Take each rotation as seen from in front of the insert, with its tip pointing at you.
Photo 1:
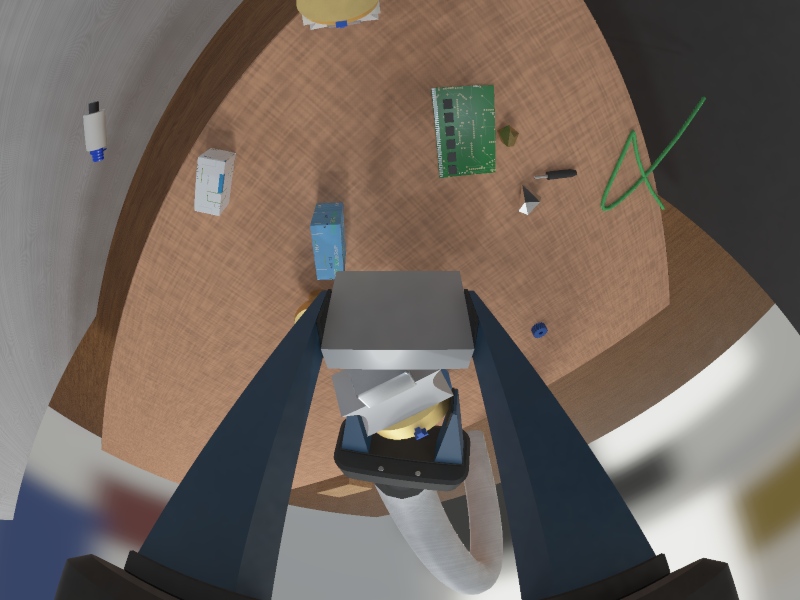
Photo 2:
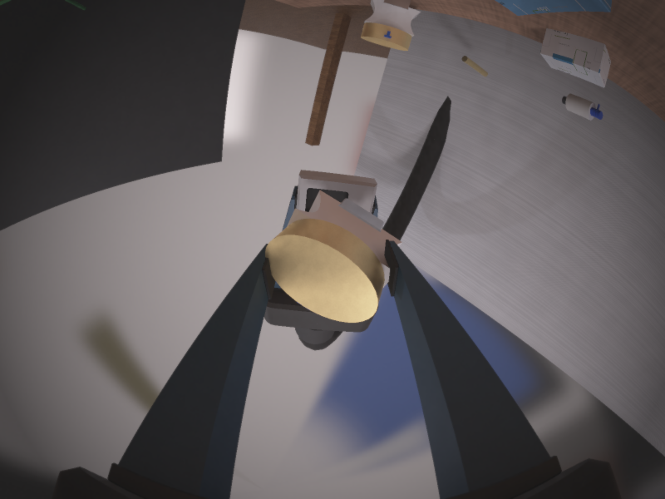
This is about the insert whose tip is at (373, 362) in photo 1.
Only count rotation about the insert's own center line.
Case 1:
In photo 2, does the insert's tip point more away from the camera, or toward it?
away
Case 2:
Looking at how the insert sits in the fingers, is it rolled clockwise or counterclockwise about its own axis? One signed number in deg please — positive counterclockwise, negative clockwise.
28.3
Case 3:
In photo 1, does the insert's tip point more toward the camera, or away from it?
toward
